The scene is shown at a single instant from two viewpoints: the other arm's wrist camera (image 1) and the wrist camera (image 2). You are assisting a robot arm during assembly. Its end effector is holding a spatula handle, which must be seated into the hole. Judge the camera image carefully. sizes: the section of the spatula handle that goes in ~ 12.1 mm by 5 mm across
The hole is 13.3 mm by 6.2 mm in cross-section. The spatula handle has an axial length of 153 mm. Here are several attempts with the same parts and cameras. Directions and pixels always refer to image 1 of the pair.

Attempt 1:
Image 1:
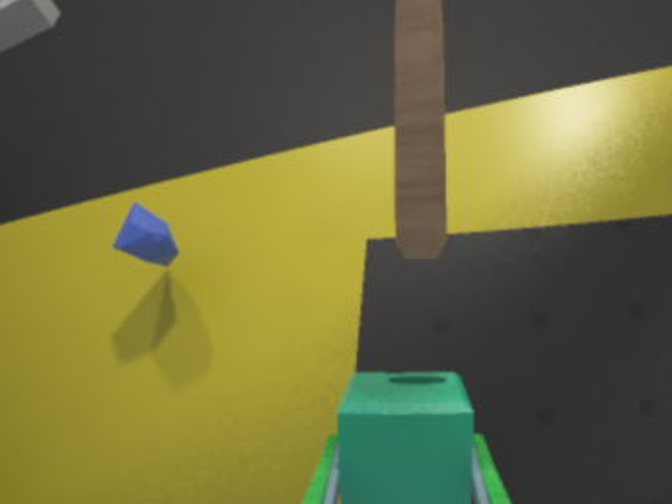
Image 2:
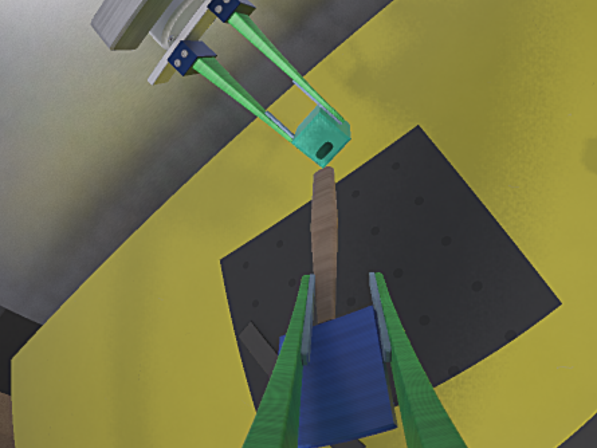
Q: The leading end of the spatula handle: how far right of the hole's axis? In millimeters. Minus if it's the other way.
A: 0.9
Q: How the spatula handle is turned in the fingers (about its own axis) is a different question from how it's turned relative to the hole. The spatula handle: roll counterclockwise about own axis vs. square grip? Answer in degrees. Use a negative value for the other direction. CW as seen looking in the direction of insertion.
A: 24
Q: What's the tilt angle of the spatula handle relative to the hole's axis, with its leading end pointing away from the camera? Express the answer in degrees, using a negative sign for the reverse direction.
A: -3
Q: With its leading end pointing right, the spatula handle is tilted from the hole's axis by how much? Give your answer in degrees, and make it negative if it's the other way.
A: 0
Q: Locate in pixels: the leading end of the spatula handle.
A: [420, 258]

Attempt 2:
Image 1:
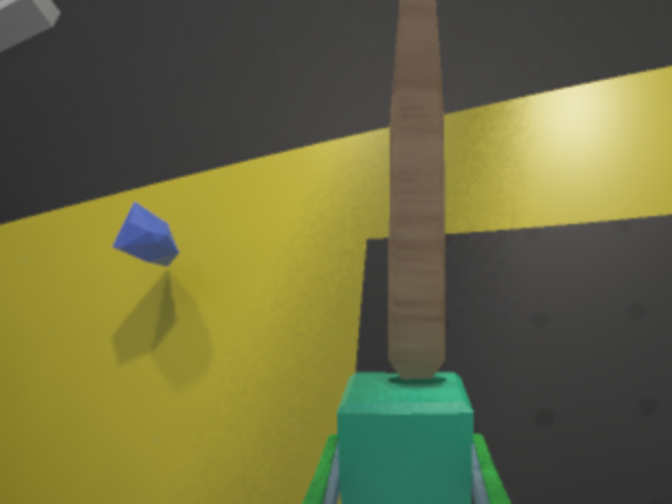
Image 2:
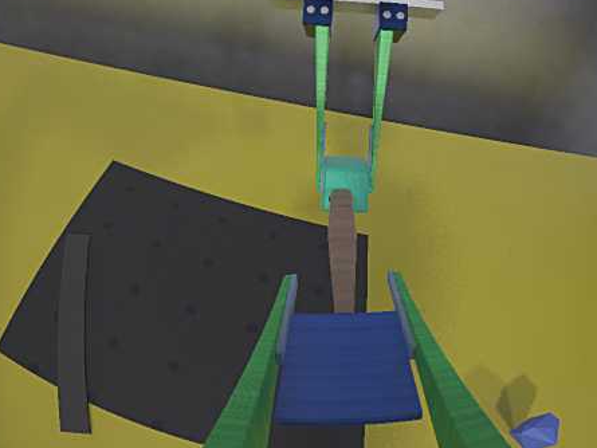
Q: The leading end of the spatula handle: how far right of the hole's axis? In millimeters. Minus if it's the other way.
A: -0.1
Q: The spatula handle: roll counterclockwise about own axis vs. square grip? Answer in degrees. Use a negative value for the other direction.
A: 0
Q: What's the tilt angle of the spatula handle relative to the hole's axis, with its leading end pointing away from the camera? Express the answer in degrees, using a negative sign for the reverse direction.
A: -3
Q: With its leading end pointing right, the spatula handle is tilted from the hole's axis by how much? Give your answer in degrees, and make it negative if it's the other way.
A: 0
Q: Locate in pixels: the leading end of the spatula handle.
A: [416, 377]
